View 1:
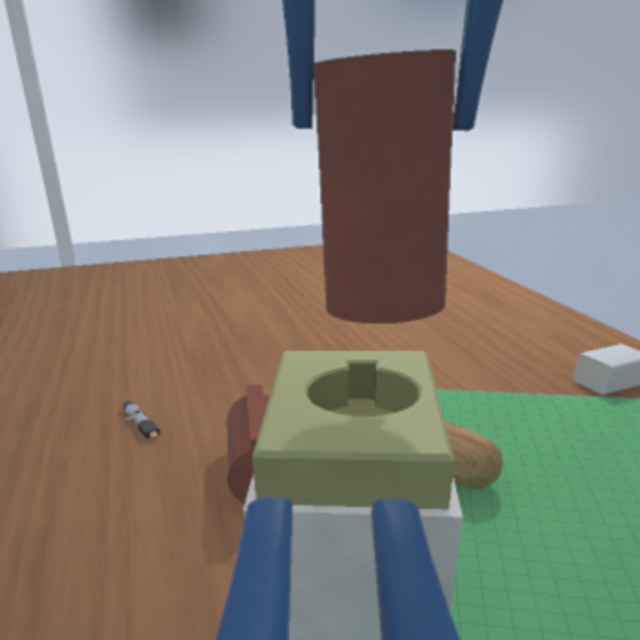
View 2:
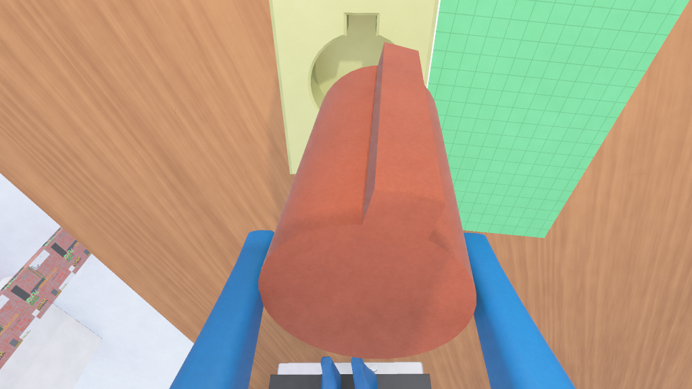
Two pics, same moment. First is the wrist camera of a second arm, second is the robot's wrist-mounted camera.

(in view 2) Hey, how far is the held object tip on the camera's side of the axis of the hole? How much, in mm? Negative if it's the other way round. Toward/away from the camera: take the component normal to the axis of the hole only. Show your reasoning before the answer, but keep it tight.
View 2: tip at (377, 124), hole at (360, 87)
View 1: tip at (384, 305), hole at (362, 389)
Let g be the gap along the axis, d the offset away from view 2's camera, and s the offset to the right in view 2
s ≈ 6.6 mm
In view 2 it looks 11.5 mm out along the axis: 0.39 g + 0.92 d - 0.05 s = 11.5
In view 1 it looks 27.8 mm out along the axis: 0.91 g - 0.42 d + 0.01 s = 27.8
Solving: g = 30.5 mm, d = -0.1 mm
So: 0.1
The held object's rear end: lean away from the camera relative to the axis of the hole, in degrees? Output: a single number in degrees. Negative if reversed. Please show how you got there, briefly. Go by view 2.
If it were straight, the held object would be seen about 28° from end-on
It's seen about 27° from end-on
Its rear end leans 28 - 27 = 1° towards the camera, so its tip points away from the camera
So: -1
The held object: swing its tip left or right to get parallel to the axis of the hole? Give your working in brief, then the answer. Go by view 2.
Tip at (377, 124)
50 mm back along its center line: (369, 228)
If it were straight, that would be at (379, 232)
The difference has a component of 10.0 px left
At about 4.47 px/mm, that's 10.0 / 4.47 = 2.2 mm
Its rear end leans asin(2.2 / 50) = 3° that way, so its tip points right
So: Left
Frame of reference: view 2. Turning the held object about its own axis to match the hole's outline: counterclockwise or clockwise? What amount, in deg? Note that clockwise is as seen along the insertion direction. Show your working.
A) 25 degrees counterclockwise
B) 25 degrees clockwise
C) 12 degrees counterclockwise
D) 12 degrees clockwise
Across its tip, its midline runs from (320, 110) to (433, 138)
Matched to the hole, that would run from (319, 121) to (436, 127)
So it's rolled about 12° clockwise
So: C
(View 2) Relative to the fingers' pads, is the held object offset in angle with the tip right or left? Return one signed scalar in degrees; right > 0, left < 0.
5
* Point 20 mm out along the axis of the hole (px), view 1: (364, 335)
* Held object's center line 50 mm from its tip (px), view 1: (384, 136)
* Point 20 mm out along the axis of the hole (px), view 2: (358, 109)
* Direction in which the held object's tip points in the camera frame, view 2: [0.10, -0.62, 0.78]
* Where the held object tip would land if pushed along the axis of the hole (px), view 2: (376, 87)
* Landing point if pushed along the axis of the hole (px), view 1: (381, 389)
